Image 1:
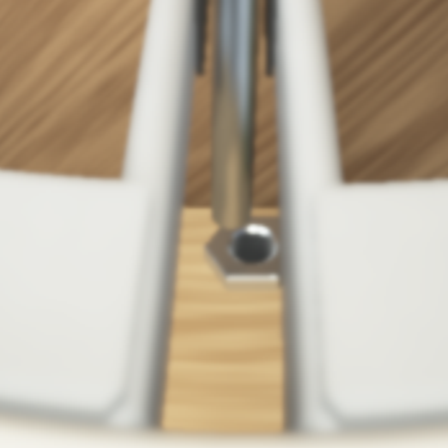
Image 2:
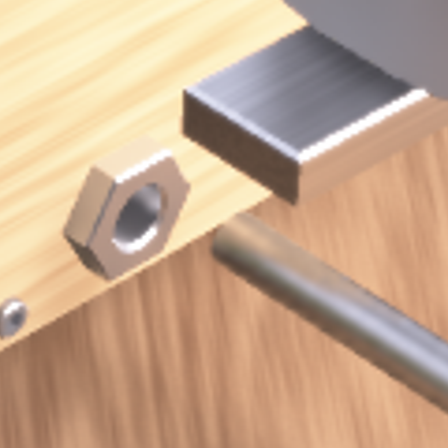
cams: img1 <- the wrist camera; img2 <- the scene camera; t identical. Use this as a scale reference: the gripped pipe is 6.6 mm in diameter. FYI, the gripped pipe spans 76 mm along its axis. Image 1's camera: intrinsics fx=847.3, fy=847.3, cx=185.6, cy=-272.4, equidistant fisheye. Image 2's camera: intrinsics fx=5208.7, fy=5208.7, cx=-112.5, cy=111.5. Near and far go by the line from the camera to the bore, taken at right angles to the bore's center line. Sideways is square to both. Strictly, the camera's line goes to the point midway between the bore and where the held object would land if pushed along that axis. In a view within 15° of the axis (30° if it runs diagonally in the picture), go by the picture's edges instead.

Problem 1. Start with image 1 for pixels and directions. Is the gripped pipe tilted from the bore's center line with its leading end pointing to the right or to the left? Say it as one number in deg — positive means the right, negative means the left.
-1
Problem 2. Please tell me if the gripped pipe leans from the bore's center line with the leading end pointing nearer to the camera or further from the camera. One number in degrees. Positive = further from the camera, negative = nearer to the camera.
+1
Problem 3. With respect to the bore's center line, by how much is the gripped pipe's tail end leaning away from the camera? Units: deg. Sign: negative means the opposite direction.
-1
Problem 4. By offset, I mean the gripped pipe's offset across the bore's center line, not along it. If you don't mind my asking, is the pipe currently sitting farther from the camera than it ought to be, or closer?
closer
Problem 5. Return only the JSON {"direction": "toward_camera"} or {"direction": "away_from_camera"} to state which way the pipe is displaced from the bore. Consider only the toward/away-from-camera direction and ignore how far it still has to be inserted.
{"direction": "toward_camera"}
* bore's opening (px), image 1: [252, 245]
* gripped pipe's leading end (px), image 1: [231, 213]
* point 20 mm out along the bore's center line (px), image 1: [254, 169]
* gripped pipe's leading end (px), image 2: [232, 237]
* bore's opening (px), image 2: [140, 217]
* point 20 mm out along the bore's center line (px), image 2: [270, 301]
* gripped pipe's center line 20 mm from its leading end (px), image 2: [362, 322]
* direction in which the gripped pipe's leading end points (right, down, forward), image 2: [-0.66, -0.44, 0.60]
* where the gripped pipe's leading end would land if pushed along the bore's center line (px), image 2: [164, 194]
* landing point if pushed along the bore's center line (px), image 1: [231, 251]
